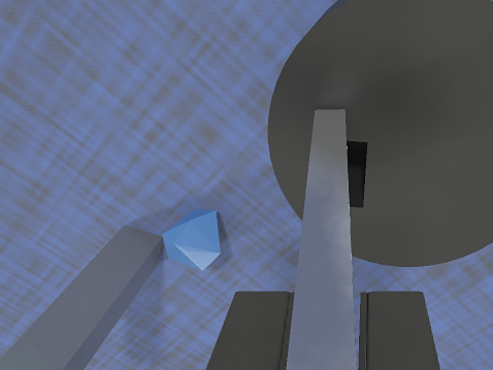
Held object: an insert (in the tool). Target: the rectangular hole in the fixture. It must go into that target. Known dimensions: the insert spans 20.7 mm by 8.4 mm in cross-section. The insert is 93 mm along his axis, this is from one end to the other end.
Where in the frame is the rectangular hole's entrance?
[349, 175]
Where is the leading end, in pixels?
[332, 144]
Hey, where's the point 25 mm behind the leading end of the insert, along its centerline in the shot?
[331, 186]
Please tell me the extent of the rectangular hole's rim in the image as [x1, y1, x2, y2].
[332, 139, 367, 207]
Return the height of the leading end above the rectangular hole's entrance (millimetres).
1.0 mm
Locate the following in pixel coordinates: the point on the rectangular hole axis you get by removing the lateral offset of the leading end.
[349, 176]
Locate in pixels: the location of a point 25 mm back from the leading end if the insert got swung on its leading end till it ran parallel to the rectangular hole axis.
[323, 181]
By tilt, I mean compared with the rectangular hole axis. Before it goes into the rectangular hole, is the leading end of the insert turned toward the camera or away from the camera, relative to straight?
toward
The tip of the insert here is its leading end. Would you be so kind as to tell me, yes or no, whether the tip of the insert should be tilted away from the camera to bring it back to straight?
Yes
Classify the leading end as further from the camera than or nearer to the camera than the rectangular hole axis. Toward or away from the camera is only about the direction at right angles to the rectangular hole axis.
Nearer
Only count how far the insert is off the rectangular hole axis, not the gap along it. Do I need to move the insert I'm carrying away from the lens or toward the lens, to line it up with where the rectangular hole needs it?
I need to move it away from the lens.
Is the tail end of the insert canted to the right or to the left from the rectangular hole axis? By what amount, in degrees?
Right, 5°
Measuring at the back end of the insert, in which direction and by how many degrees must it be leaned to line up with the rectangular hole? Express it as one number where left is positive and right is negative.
+5°
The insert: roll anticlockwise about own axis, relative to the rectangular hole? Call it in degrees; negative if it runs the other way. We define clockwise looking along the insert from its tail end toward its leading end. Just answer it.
5
